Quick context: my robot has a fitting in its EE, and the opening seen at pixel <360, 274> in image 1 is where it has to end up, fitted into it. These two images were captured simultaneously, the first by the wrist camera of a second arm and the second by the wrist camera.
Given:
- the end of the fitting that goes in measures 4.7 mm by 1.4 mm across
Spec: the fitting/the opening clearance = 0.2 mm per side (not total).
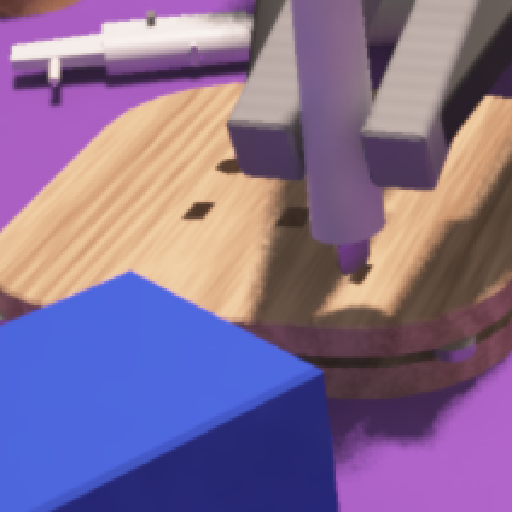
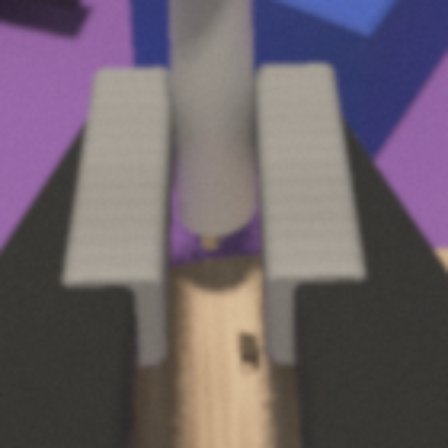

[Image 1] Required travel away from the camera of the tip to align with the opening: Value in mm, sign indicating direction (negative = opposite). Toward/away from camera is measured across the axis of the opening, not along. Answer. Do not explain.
+9.9
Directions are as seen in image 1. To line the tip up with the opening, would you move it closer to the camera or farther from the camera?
farther
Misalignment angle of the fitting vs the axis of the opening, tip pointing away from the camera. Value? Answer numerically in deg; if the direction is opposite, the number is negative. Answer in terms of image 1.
+1
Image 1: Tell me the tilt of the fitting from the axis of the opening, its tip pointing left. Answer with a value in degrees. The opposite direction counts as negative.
0
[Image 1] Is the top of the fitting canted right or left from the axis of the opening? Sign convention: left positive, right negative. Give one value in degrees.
0
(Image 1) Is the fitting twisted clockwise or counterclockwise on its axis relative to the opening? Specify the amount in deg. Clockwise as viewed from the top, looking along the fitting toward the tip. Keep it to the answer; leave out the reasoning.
28 degrees clockwise
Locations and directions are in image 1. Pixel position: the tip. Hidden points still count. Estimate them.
[353, 270]
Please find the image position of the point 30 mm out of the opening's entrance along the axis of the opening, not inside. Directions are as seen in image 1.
[337, 42]
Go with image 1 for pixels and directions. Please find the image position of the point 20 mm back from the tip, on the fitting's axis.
[337, 112]
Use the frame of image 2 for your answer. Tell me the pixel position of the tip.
[217, 238]
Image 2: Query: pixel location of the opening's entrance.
[249, 353]
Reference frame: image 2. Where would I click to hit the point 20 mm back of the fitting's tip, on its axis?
[213, 99]
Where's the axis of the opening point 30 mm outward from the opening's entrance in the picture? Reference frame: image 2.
[250, 152]
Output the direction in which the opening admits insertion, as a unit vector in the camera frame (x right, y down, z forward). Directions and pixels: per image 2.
[0.01, 0.73, 0.69]
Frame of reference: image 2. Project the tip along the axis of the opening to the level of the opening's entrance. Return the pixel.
[218, 274]
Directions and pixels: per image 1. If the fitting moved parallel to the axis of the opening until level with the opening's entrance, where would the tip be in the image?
[357, 315]
